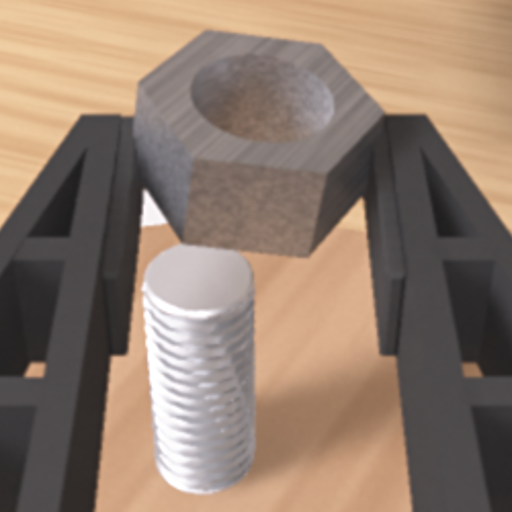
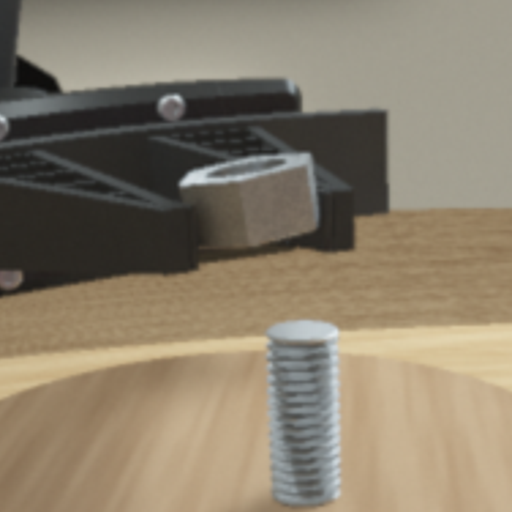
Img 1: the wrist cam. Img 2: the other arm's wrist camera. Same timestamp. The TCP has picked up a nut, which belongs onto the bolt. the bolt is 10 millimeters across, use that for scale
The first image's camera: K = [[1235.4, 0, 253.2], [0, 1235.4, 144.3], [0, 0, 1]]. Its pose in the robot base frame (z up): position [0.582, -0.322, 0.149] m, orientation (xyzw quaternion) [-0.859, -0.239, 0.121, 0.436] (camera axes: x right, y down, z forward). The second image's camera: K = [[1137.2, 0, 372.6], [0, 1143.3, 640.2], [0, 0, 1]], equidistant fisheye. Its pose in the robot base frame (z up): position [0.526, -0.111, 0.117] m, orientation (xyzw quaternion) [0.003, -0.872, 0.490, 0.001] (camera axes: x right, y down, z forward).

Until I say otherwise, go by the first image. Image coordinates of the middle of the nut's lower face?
(247, 183)
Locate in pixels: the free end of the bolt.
(198, 275)
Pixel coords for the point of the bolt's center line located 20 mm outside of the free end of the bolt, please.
(192, 82)
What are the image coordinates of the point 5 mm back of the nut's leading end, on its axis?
(256, 133)
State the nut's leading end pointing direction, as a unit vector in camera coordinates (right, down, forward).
[-0.13, 0.77, 0.62]
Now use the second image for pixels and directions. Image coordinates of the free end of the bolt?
(302, 329)
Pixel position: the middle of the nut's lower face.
(257, 231)
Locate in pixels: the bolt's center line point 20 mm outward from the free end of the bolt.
(299, 180)
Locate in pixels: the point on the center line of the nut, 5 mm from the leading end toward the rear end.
(250, 194)
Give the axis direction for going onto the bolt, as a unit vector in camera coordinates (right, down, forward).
[0.00, 0.85, 0.52]
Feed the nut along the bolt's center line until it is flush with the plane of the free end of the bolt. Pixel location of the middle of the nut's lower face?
(260, 328)
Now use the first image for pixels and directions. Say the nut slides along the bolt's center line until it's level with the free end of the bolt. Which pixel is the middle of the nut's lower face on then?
(247, 306)
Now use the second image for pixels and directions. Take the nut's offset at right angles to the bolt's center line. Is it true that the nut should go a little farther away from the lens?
No
